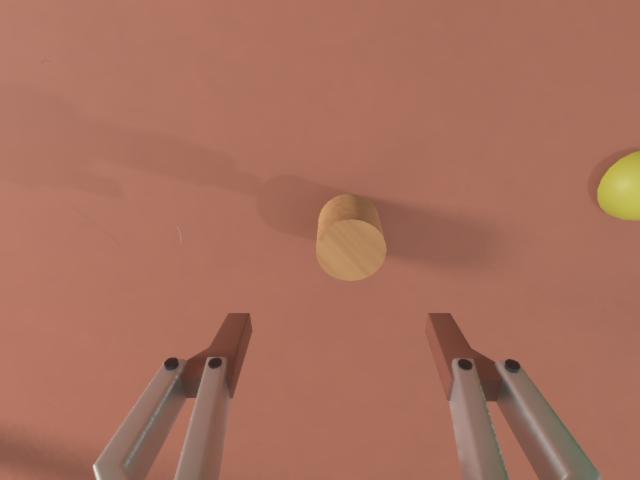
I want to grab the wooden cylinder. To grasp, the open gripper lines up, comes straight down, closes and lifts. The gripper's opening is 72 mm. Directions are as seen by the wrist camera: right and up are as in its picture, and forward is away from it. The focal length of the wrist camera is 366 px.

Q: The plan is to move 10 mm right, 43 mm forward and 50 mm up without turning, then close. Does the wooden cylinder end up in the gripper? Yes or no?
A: No
